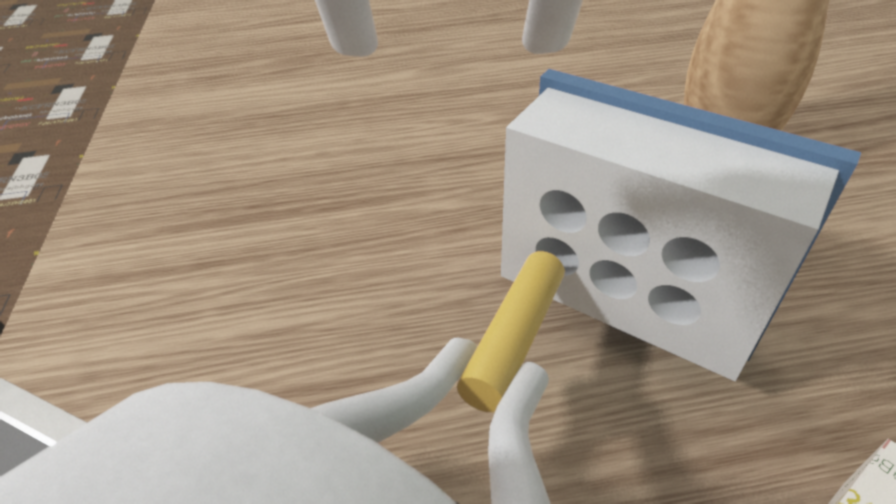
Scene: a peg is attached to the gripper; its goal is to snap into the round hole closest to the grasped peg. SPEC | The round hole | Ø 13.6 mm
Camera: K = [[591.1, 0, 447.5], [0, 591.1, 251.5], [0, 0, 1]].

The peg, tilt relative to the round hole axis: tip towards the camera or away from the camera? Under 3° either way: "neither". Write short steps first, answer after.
Tip at [545, 267]
30 mm back along its center line: [507, 340]
If it were straight, that would be at [489, 340]
The difference has a component of 8.7 px towards the camera
At about 2.1 px/mm, that's 8.7 / 2.1 = 4.1 mm
Its tail end leans asin(4.1 / 30) = 8° that way, so its tip points away from the camera
Answer: away

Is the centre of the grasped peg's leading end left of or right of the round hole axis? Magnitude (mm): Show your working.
Tip at [545, 267], round hole at [556, 256]
Gap along the axis ≈ 4.4 mm
Pushed straight in, it lands at [552, 258]
Its miss has a component of 2.5 px left
Scale that way ≈ 3.54 px/mm
Offset = 2.5 / 3.54 = 0.7 mm
Answer: left, 0.7 mm

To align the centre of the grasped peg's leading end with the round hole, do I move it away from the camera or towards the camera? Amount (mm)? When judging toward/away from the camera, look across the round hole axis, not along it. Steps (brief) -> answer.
Tip at [545, 267], round hole at [556, 256]
Gap along the axis ≈ 4.4 mm
Pushed straight in, it lands at [552, 258]
Its miss has a component of 4.2 px away from the camera
Scale that way ≈ 2.31 px/mm
Offset = 4.2 / 2.31 = 1.8 mm
Answer: towards, 1.8 mm

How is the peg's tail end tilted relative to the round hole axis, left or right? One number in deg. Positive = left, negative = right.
-7

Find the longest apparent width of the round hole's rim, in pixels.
48 px

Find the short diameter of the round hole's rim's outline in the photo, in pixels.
32 px

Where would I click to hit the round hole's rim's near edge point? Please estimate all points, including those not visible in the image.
[566, 243]

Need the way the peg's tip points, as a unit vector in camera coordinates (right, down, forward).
[0.42, -0.58, 0.69]

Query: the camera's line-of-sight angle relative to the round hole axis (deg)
49°

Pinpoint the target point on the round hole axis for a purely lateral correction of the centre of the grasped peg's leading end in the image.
[549, 266]
